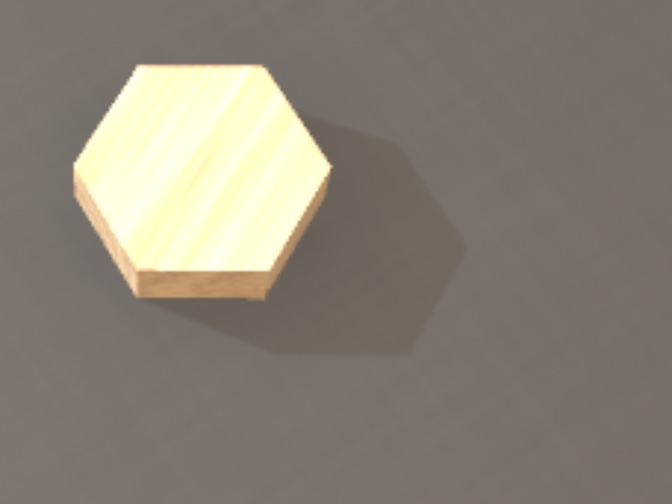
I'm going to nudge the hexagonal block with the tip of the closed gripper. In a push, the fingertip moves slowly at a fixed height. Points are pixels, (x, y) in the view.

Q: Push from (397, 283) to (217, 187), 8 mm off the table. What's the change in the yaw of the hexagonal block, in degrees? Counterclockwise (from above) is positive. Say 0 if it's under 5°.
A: 0
